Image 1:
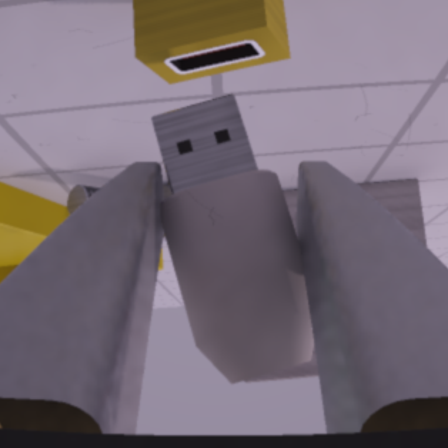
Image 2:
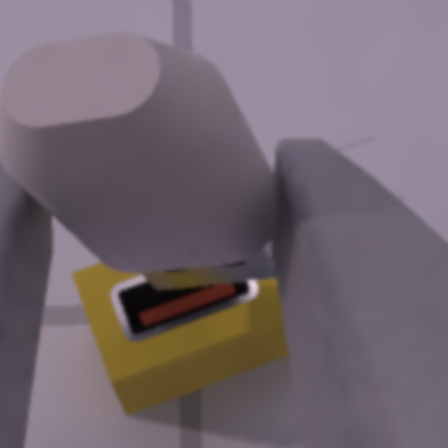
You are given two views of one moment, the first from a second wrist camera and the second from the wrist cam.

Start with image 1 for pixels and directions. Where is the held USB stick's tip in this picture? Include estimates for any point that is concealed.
x=193, y=110

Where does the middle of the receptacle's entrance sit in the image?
x=214, y=57

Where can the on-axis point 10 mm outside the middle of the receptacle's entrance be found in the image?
x=220, y=122

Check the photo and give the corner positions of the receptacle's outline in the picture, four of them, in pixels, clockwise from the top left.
x=168, y=60, x=250, y=41, x=260, y=54, x=181, y=72

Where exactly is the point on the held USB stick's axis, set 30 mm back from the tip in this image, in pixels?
x=255, y=317

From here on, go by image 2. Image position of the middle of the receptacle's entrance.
x=184, y=292

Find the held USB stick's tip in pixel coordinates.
x=218, y=261

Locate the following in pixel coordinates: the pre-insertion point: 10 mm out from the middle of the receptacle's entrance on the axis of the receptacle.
x=177, y=255

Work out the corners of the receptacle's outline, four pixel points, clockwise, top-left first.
x=116, y=291, x=234, y=248, x=252, y=292, x=132, y=336

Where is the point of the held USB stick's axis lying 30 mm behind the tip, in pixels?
x=116, y=127

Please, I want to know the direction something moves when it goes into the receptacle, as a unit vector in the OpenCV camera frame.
[0.10, 0.39, 0.91]

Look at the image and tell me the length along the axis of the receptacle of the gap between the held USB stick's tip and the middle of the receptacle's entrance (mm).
7.7 mm

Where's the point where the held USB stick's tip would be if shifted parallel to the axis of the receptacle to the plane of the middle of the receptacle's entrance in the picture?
x=220, y=289

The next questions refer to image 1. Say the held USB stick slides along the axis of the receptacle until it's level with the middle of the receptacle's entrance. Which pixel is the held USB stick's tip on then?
x=189, y=59

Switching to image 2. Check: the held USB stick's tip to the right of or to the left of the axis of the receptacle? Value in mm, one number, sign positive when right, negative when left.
+3.6

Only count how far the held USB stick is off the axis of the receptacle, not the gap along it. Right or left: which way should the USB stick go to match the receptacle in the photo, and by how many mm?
Left, 3.6 mm

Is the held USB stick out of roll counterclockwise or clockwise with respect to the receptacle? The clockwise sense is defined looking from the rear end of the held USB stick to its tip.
Clockwise

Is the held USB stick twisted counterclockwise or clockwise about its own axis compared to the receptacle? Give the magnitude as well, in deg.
Clockwise, 20°

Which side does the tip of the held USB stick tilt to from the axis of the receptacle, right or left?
Right

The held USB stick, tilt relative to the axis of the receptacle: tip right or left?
Right

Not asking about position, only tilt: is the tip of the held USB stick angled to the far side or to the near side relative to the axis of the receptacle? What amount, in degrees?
0°
